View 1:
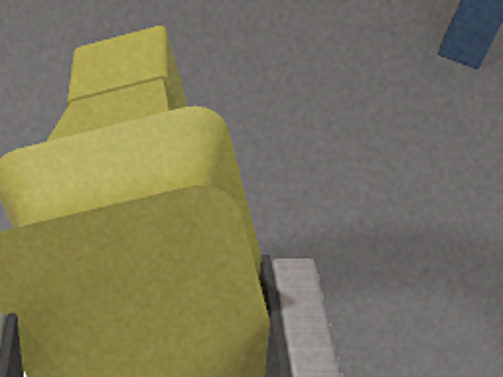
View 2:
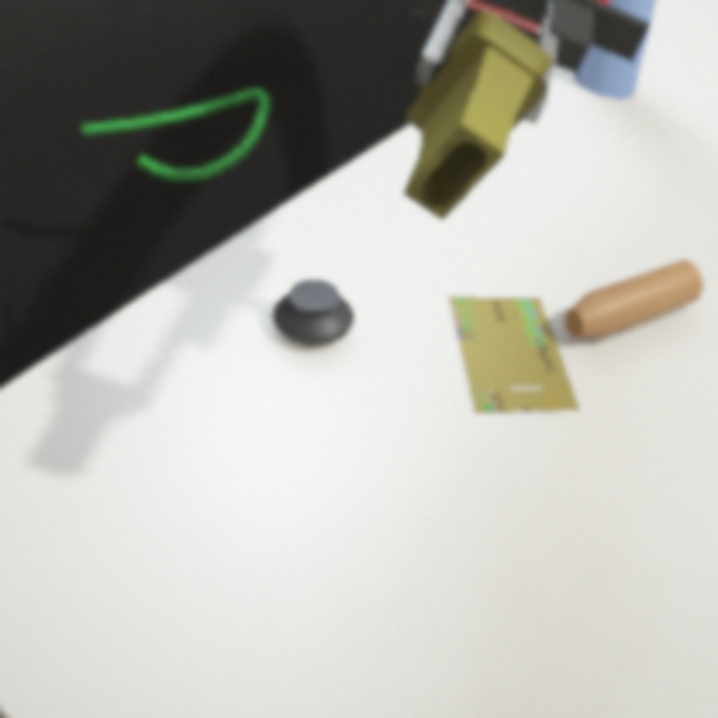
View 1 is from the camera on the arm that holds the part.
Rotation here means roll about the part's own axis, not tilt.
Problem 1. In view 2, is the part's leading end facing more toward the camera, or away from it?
toward

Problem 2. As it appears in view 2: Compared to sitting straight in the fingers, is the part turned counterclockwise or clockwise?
clockwise
